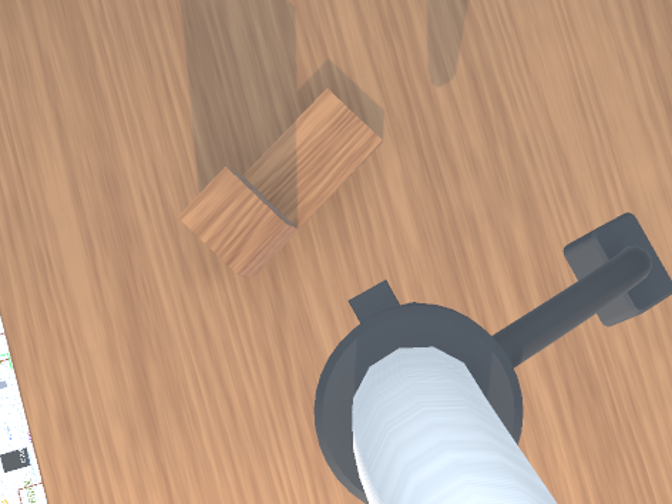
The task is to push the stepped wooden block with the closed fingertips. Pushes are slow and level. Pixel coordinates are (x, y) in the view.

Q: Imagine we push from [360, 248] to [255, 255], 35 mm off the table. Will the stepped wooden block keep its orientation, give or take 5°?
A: No.

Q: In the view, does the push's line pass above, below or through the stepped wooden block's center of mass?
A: Below it
